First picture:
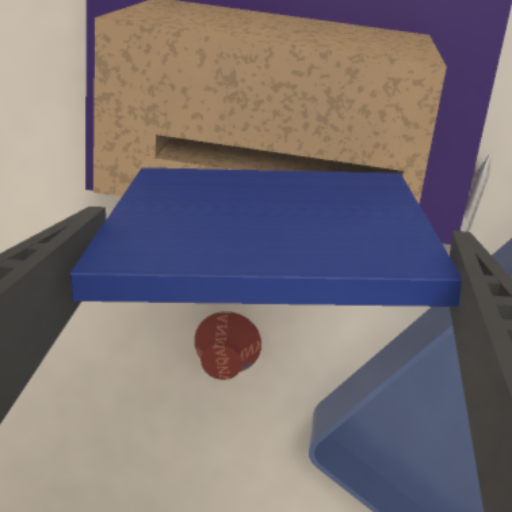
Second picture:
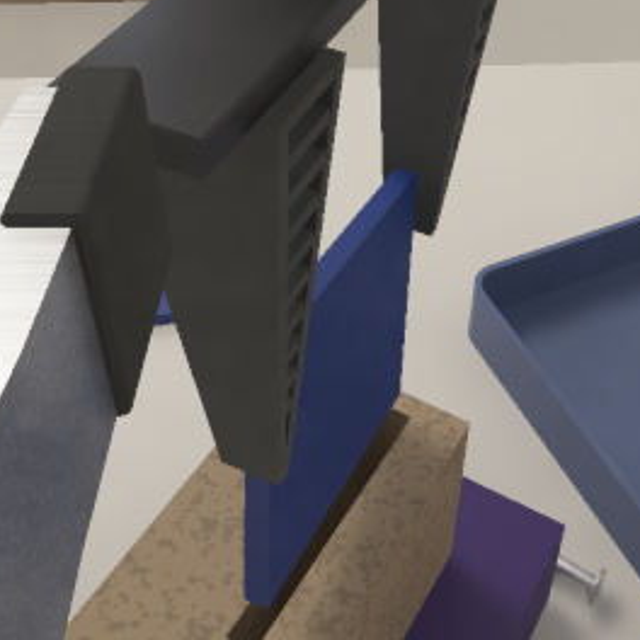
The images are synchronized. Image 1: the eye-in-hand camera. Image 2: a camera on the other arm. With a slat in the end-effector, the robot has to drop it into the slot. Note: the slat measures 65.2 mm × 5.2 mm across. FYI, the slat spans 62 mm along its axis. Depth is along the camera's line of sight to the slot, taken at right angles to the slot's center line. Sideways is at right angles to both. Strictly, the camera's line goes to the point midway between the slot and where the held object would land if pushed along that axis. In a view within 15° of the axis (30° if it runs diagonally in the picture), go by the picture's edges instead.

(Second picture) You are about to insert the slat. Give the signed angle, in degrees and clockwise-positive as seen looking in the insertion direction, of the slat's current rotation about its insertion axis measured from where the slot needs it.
-5°
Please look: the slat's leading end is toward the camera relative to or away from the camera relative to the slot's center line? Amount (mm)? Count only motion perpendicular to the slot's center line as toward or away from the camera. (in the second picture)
0.2 mm toward
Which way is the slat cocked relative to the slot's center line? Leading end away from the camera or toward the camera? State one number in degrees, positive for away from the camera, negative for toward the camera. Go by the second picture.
-8
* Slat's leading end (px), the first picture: (271, 180)
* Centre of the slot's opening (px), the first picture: (277, 164)
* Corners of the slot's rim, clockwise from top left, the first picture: (156, 134), (403, 170), (399, 194), (155, 158)
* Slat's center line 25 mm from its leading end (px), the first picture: (270, 214)
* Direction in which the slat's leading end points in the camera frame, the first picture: [-0.03, -0.31, 0.95]
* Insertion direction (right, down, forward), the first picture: [0.10, -0.35, 0.93]
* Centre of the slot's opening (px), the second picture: (327, 516)
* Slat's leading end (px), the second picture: (330, 486)
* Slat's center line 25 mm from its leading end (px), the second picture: (334, 396)
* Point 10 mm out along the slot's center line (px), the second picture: (328, 488)
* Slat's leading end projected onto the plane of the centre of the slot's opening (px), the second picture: (328, 517)
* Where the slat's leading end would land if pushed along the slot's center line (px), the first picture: (277, 165)
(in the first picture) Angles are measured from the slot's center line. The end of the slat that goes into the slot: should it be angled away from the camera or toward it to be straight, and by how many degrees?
Toward the camera, 5°
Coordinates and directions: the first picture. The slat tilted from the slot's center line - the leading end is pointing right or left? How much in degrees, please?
6° left
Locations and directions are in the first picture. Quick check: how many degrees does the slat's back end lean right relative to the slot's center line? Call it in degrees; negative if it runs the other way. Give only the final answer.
+6
